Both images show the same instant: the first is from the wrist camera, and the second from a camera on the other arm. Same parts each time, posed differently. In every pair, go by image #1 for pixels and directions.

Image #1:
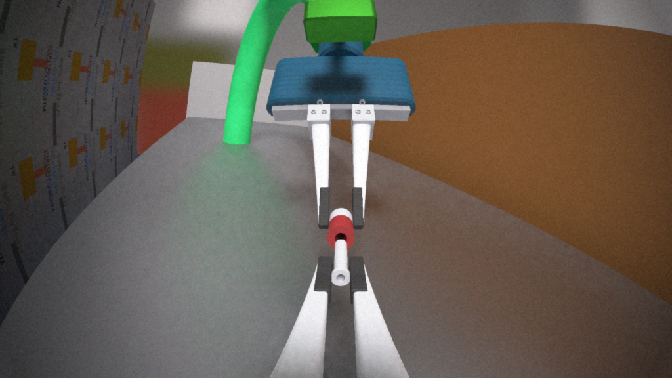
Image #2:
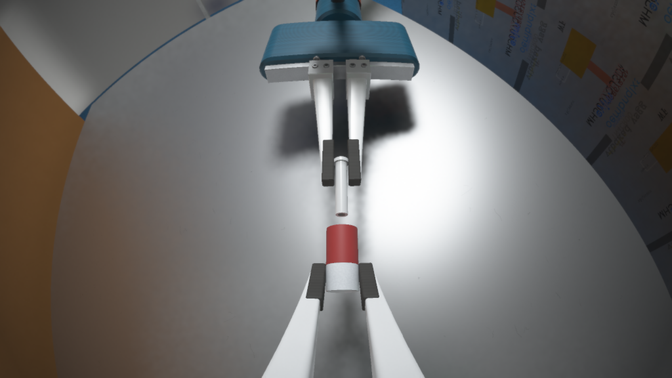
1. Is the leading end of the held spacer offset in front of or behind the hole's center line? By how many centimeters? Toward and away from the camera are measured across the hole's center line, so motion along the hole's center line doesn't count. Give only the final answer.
0.0 cm

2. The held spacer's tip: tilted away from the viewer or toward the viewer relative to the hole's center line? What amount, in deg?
0 degrees
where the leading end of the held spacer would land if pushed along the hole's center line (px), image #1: [340, 238]

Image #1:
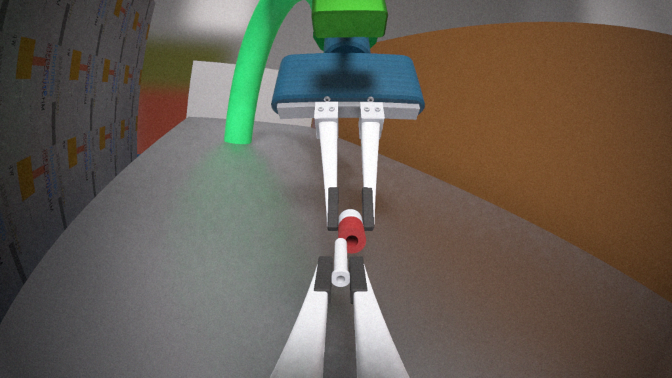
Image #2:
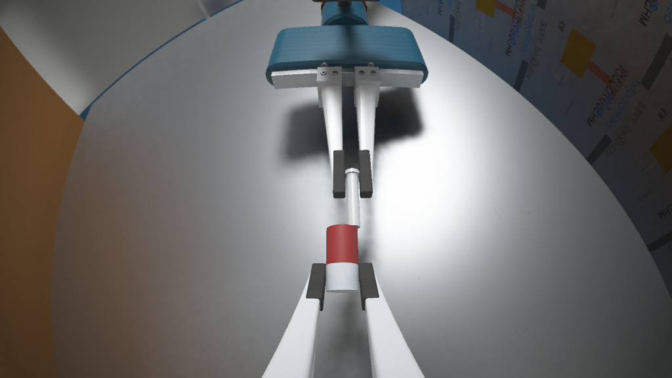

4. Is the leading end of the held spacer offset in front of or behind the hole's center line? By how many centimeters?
0.0 cm

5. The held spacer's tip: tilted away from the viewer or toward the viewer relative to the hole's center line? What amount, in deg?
toward, 3 degrees
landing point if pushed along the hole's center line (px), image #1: [340, 242]

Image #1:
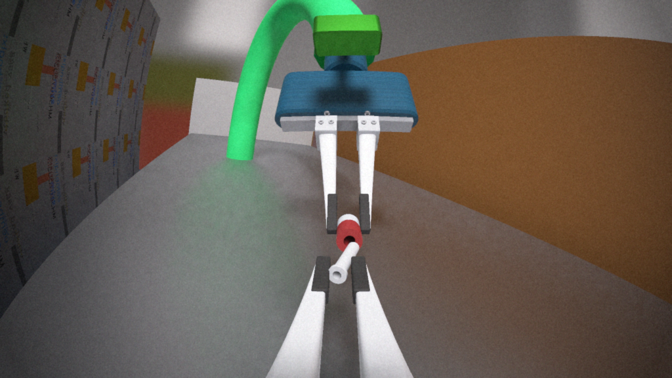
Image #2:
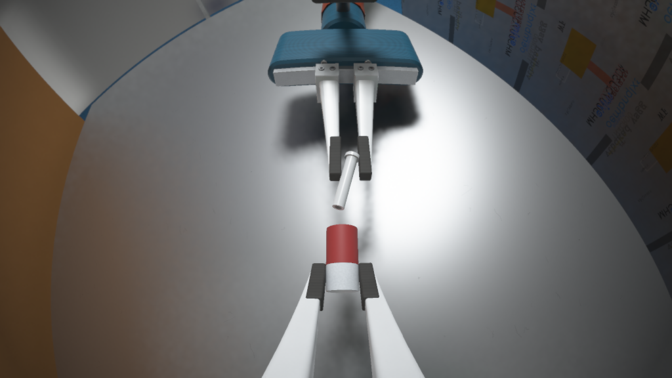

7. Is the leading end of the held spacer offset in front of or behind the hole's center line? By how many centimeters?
in front, 0.1 cm

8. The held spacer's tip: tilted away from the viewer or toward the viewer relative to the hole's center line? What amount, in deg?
away, 2 degrees
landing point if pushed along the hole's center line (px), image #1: [352, 239]

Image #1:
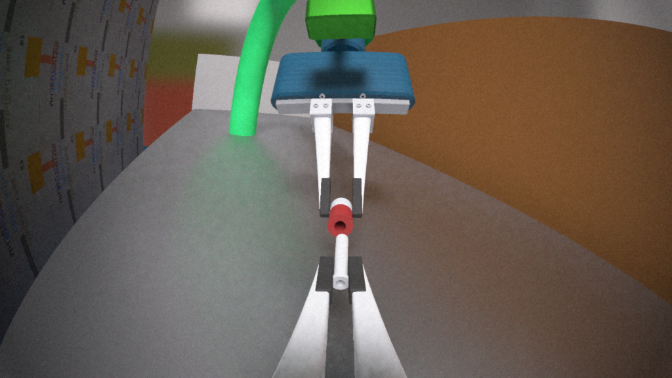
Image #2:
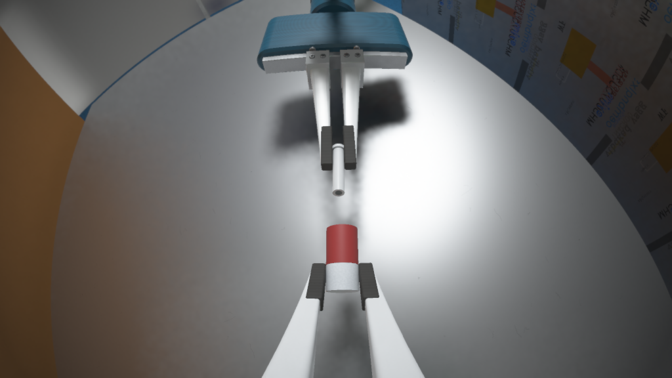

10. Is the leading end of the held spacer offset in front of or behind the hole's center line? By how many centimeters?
in front, 0.2 cm

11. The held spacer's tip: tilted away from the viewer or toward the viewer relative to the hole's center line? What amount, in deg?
toward, 10 degrees
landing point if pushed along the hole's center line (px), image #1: [342, 223]

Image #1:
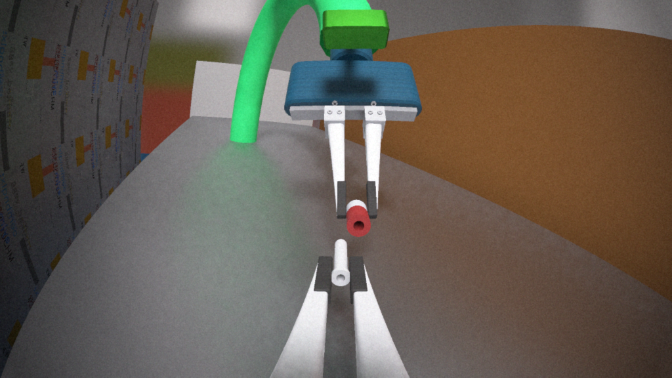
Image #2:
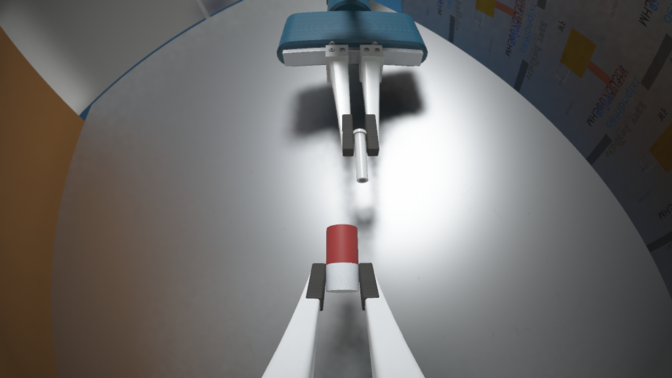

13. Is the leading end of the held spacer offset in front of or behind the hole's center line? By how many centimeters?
in front, 0.1 cm

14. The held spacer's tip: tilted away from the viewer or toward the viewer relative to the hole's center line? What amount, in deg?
0 degrees
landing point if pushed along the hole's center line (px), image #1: [341, 225]
